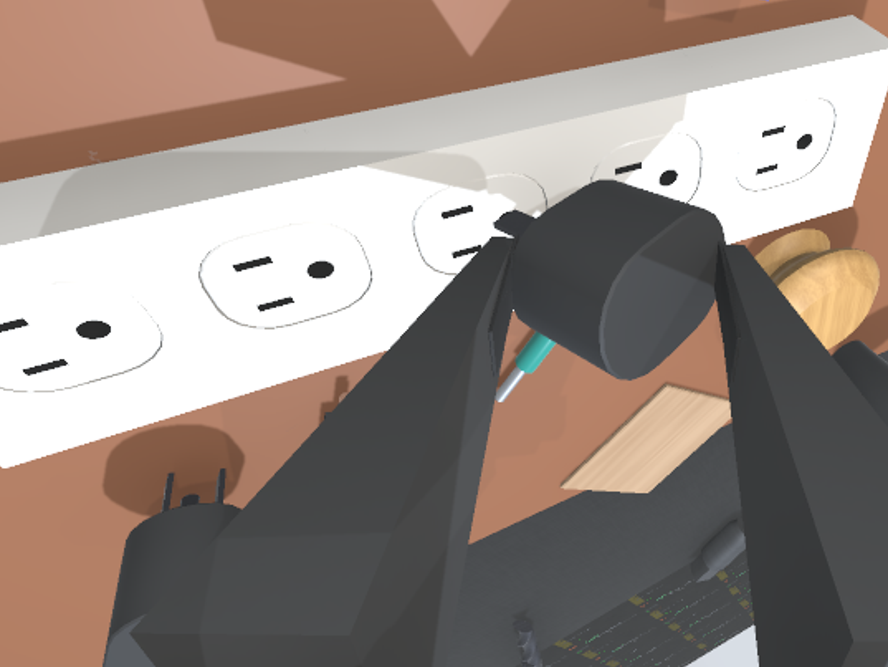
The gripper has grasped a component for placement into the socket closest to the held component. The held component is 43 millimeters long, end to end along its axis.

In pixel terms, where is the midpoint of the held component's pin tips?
[527, 230]
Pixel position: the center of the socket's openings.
[484, 226]
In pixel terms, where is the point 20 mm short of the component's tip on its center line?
[587, 257]
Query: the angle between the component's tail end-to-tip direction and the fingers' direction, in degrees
49
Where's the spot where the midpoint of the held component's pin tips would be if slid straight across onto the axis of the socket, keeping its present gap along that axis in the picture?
[489, 240]
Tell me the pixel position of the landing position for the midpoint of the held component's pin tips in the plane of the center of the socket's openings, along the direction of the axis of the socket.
[521, 216]
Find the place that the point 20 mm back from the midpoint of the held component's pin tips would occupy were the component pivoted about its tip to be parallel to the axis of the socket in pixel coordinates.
[552, 292]
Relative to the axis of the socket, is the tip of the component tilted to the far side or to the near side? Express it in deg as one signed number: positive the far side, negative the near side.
+11
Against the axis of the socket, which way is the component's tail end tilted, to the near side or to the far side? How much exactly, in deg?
11 degrees to the near side
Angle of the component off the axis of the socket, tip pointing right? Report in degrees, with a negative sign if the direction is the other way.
-28
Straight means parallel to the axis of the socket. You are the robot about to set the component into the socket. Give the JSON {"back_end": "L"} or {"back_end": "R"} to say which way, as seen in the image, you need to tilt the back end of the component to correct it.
{"back_end": "L"}
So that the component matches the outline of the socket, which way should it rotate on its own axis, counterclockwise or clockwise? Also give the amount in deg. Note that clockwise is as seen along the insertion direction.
0 degrees
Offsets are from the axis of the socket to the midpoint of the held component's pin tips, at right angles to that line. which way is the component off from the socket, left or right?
right
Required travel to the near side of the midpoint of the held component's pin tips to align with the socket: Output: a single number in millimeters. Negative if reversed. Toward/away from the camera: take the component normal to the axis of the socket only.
+1.2
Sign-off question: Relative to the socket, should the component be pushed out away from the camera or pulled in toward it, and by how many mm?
In toward the camera, 1.2 mm
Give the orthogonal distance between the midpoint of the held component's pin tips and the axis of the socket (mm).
8.9
